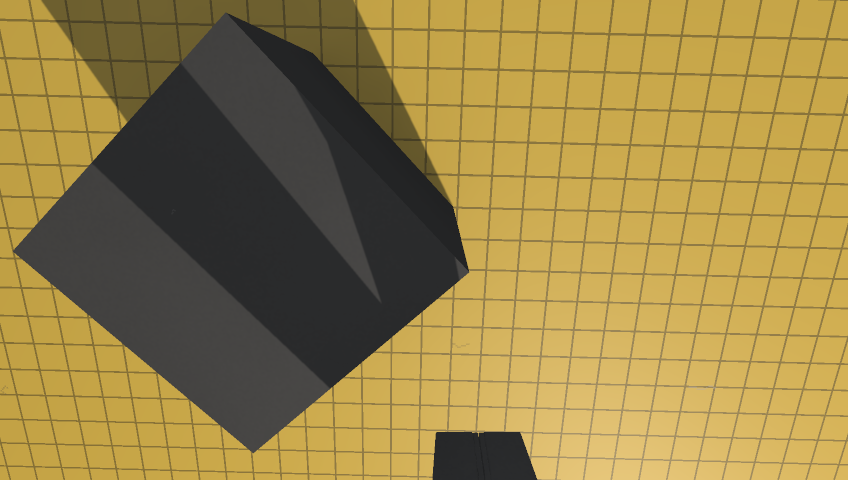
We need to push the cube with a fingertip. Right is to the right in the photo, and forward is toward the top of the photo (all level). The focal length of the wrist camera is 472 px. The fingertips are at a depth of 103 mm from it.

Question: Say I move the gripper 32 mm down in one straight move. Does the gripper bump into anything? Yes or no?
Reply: No

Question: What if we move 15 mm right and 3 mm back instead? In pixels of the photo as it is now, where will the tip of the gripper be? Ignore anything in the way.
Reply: (546, 476)

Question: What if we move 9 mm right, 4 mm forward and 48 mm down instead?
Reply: (491, 343)

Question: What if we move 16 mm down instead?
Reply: (470, 417)

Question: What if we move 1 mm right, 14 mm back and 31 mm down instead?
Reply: (468, 426)
